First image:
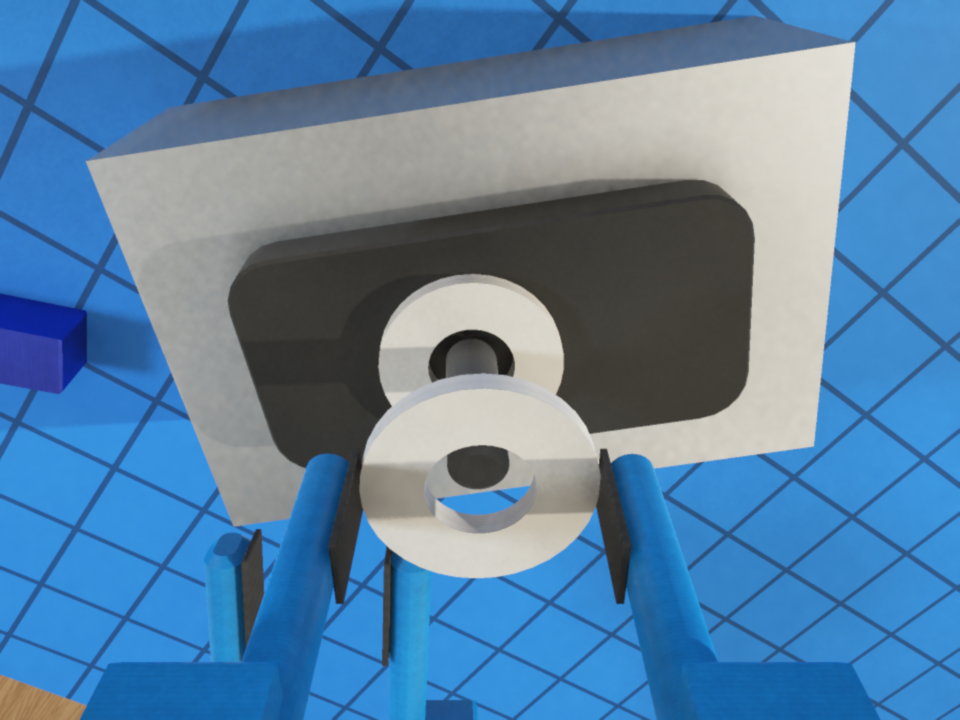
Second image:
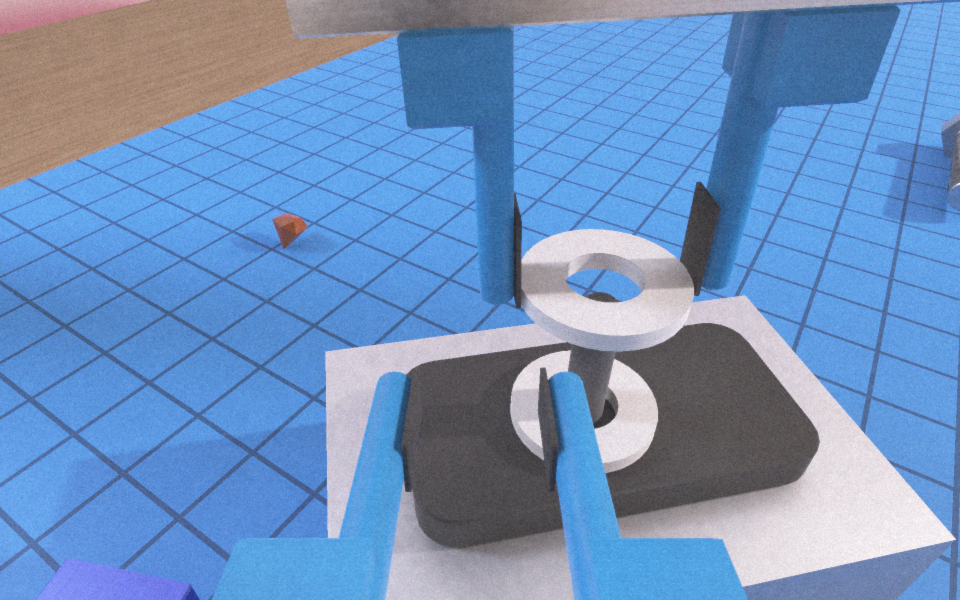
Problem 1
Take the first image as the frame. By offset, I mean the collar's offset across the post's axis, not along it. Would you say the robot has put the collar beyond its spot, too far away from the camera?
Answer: No

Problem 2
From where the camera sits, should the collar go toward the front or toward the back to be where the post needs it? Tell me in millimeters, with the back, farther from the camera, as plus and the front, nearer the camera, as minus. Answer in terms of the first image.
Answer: +1.1 mm

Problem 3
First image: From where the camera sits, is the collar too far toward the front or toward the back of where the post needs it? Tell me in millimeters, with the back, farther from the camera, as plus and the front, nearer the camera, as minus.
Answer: -1.1 mm
